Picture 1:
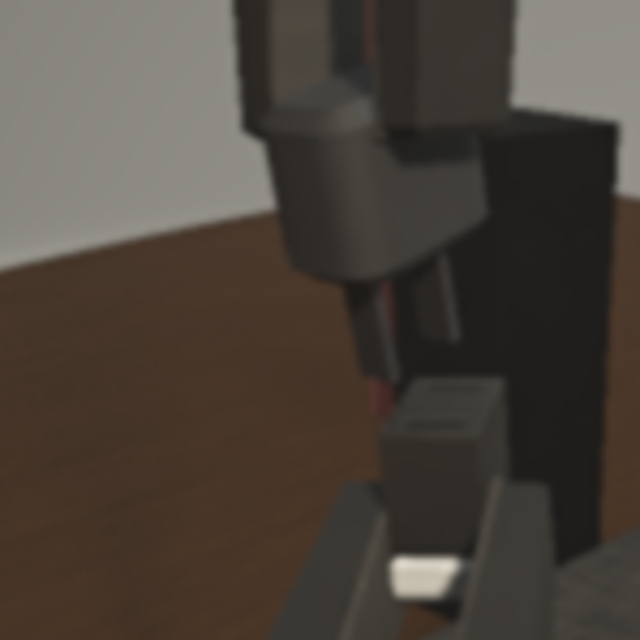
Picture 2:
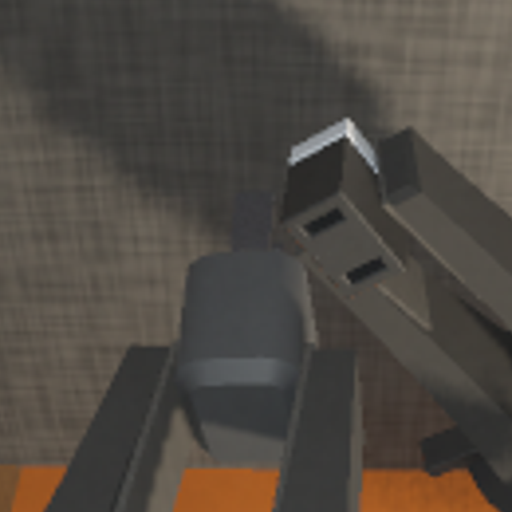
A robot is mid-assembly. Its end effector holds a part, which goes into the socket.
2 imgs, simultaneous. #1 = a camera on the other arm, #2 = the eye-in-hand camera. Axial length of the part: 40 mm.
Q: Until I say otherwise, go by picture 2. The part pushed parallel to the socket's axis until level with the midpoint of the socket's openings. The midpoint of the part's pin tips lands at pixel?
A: [261, 214]

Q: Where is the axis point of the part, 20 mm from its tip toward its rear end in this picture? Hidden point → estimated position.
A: [253, 314]

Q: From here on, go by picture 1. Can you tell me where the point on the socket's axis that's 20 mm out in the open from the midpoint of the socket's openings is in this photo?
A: [434, 253]

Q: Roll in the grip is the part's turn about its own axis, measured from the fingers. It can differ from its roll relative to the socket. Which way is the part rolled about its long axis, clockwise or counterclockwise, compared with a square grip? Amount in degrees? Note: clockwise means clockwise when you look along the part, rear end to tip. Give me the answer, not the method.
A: 1° clockwise

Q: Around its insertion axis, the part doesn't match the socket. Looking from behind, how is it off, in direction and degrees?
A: Clockwise by 31°

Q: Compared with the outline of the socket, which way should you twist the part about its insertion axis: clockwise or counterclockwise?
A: Twist it counterclockwise.

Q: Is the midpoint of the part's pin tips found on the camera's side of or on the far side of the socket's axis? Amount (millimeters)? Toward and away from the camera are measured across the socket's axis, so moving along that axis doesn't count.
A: 15 mm to the far side

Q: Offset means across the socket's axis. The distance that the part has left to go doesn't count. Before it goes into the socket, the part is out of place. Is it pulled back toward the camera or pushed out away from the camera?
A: Pushed out

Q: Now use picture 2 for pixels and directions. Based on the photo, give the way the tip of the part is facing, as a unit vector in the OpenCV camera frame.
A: [-0.06, -0.81, 0.58]

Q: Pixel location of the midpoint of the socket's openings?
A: [344, 248]

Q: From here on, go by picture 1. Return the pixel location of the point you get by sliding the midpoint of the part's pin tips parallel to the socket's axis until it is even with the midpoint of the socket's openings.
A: [412, 367]

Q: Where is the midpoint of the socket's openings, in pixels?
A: [443, 403]

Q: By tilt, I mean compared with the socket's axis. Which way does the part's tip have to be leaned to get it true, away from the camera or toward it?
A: Toward

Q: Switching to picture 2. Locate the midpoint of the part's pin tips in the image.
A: [260, 219]

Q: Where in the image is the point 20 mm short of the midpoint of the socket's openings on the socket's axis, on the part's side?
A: [338, 328]

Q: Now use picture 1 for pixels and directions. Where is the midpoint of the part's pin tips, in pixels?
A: [411, 358]

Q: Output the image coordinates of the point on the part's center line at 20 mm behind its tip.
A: [387, 227]

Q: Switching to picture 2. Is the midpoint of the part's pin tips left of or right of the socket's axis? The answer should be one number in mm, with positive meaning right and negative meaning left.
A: -15

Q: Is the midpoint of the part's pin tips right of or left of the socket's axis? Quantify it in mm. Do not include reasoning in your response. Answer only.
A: 15 mm left
